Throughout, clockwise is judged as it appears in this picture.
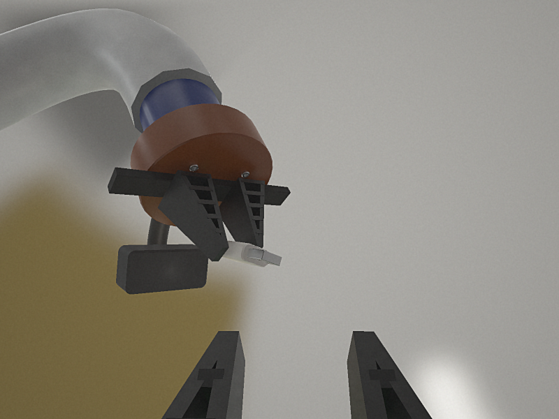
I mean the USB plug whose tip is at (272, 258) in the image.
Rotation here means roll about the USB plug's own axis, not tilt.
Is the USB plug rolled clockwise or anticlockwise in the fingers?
Clockwise
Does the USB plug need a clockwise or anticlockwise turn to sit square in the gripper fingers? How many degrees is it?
Anticlockwise, 18 deg
